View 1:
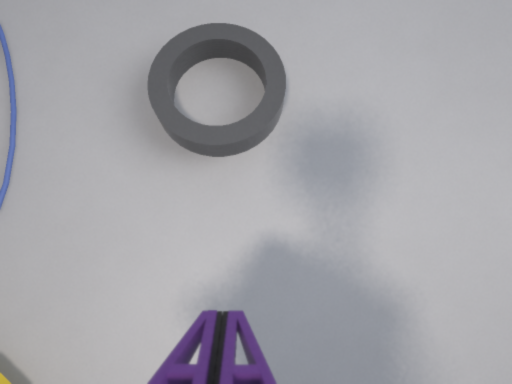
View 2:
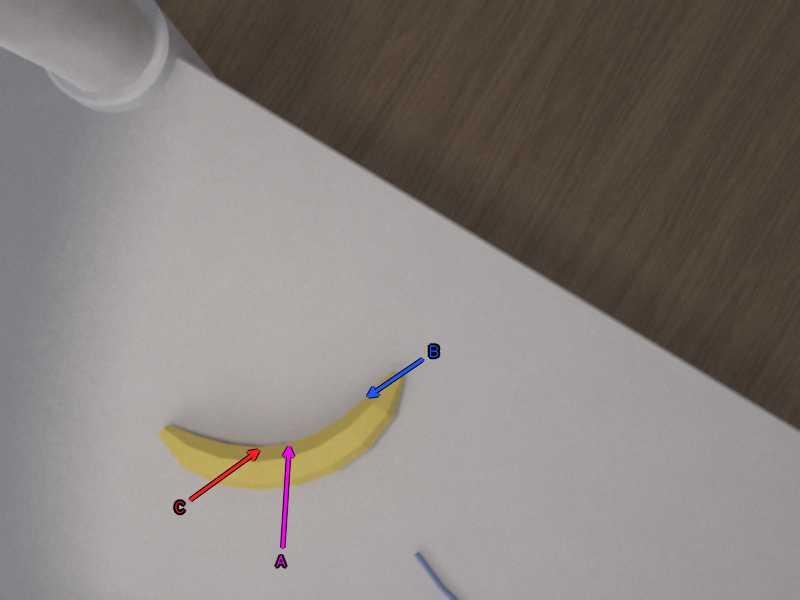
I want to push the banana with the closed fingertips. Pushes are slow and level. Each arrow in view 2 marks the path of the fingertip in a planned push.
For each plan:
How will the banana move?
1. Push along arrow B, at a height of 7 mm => It slides along with almost no turn.
